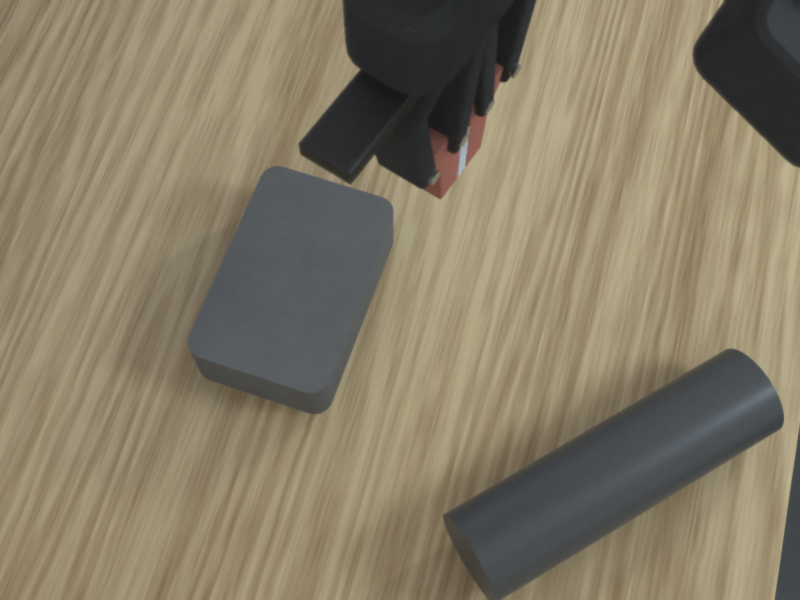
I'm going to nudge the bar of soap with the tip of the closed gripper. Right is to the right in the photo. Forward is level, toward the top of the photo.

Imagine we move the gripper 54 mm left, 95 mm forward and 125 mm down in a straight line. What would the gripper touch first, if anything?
Nothing
